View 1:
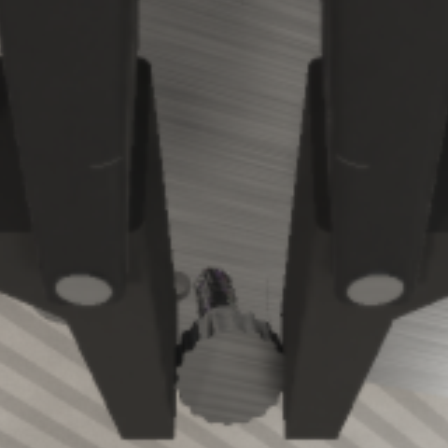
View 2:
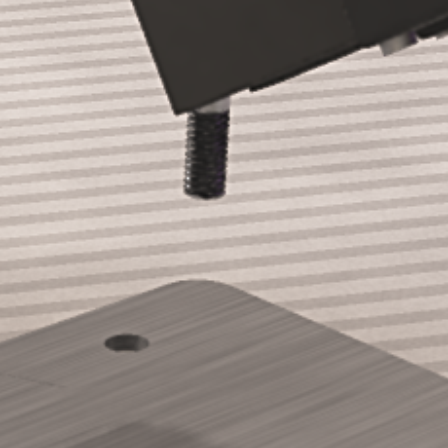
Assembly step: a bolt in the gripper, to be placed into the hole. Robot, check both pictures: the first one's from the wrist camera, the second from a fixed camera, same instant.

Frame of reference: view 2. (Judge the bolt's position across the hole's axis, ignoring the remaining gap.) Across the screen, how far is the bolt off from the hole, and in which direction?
10.7 mm to the right
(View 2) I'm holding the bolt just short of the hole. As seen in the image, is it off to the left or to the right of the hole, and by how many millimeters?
To the right, 10.7 mm
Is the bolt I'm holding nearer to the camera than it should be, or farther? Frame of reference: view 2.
It's nearer than it should be.
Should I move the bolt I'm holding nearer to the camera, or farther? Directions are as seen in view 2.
I should move it farther.
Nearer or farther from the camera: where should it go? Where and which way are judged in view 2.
farther
